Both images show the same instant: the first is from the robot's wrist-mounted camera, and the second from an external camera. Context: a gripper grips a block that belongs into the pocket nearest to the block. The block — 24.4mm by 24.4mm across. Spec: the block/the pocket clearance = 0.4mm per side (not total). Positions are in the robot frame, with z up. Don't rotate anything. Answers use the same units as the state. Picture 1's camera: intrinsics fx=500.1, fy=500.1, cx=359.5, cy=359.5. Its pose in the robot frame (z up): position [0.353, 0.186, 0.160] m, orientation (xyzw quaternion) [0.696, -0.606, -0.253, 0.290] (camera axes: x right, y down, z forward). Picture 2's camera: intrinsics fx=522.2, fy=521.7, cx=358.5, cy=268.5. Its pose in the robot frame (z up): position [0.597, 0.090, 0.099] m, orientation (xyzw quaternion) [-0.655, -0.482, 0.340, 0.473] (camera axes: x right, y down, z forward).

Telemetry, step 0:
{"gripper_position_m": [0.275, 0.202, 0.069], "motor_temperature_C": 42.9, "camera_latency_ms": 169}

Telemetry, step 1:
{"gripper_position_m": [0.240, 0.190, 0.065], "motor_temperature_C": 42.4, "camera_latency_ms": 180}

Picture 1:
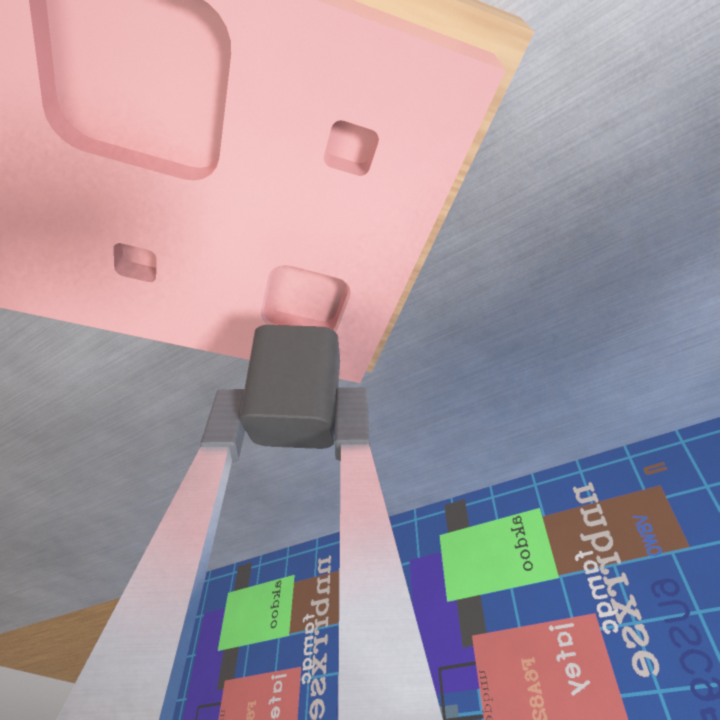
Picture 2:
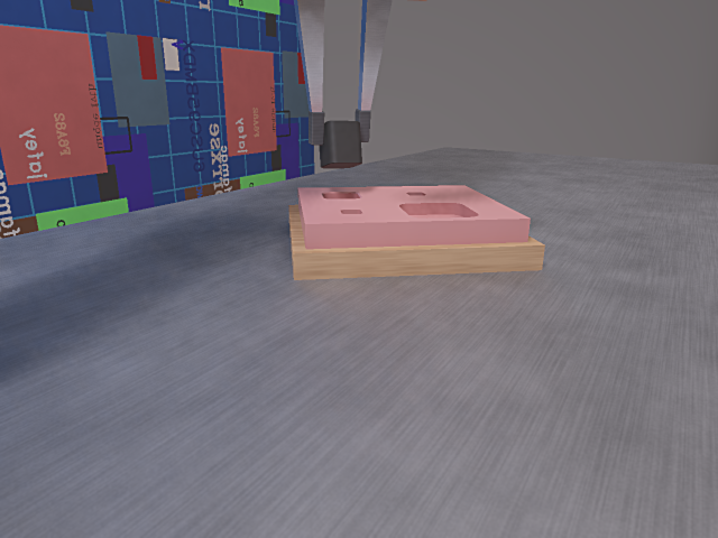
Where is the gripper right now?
[0.240, 0.190, 0.065]

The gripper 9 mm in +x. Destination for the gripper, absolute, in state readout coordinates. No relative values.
[0.249, 0.190, 0.065]

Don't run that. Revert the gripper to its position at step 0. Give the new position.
[0.275, 0.202, 0.069]

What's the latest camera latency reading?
180 ms
